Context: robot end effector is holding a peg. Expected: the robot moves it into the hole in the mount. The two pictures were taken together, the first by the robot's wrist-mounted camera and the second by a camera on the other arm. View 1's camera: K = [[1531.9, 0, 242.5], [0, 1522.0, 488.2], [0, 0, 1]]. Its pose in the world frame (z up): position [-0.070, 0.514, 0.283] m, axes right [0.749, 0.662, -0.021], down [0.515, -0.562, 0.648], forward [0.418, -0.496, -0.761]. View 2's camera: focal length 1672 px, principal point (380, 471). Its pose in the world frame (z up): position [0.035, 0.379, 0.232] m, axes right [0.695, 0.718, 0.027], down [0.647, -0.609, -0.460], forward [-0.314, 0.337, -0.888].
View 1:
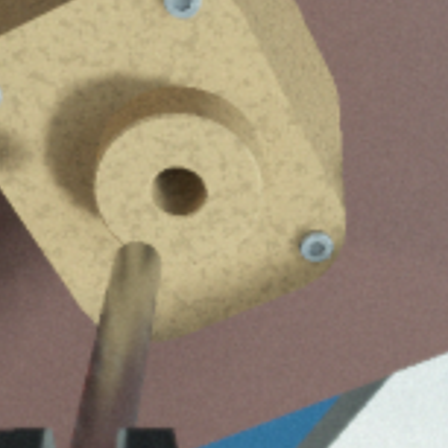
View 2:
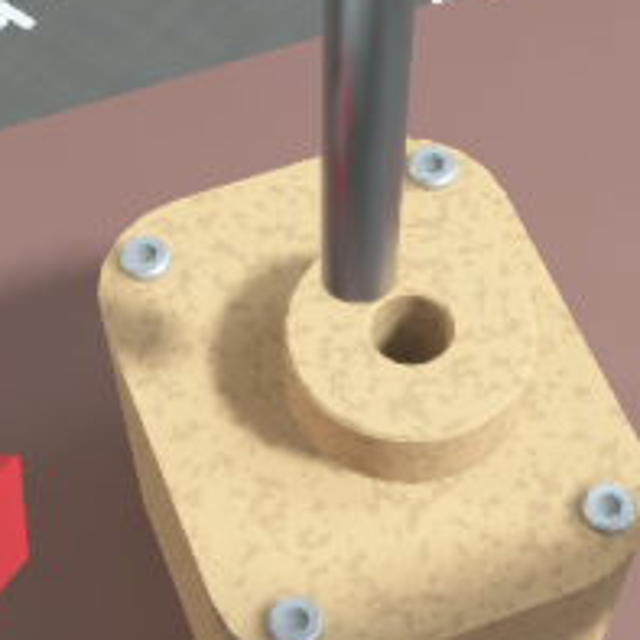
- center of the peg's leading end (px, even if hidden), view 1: (138, 261)
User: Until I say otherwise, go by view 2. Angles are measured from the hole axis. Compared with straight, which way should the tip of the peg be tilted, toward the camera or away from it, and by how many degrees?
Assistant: Away from the camera, 9°
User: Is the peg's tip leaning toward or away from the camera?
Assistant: It's leaning toward the camera.
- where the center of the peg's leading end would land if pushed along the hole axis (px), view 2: (355, 356)
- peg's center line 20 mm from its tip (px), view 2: (366, 78)
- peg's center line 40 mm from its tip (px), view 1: (106, 422)
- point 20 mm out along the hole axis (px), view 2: (421, 180)
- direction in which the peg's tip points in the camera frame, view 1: [0.02, -0.52, 0.85]
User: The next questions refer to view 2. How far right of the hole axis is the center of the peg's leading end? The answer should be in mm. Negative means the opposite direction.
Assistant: -4
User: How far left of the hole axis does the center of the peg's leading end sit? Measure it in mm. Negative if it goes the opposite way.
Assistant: 4
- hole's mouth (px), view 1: (177, 192)
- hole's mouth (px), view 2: (410, 327)
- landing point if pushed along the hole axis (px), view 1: (144, 215)
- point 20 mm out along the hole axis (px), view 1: (168, 279)
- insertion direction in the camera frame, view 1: [0.02, -0.65, 0.76]
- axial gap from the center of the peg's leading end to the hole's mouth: 11 mm
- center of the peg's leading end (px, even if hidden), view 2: (357, 281)
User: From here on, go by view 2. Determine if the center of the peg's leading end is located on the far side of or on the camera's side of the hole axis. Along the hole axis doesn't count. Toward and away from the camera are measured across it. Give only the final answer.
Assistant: camera's side
